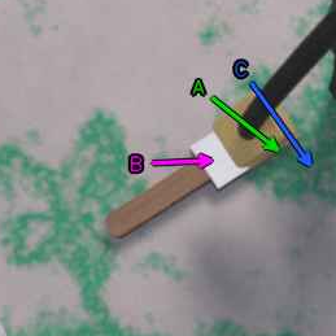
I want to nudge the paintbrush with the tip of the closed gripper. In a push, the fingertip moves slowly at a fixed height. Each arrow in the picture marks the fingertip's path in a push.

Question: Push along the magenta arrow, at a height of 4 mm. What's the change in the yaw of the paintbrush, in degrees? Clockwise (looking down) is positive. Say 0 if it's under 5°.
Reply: 0
